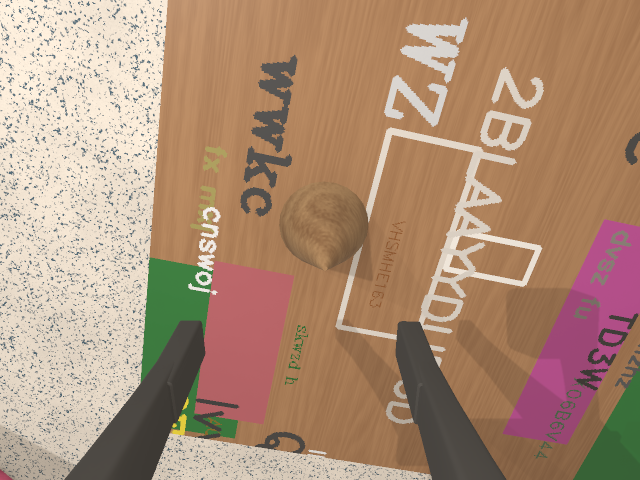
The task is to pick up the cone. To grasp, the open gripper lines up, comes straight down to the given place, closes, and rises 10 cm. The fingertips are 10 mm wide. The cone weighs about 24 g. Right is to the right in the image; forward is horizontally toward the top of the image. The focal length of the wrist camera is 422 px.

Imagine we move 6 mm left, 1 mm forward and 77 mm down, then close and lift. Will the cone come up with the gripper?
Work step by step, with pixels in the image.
Open fingertips: [231, 243] and [355, 243]
Their height above the table: 35 mm
Way in: clear.
The fingers overlap it by 22 mm from their tips.
Width at the pads: 19 mm
Once gripped, the pads press on it about 25° from head-on.
Weight: about 24 g
Center of mass: [324, 234], 3 mm horizontally from the middle of where it's gripped
The pads can hold that.
Answer: Yes.

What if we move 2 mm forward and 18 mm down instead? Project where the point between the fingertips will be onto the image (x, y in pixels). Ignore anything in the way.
[302, 304]

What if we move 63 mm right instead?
[500, 338]

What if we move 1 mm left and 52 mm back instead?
[301, 462]
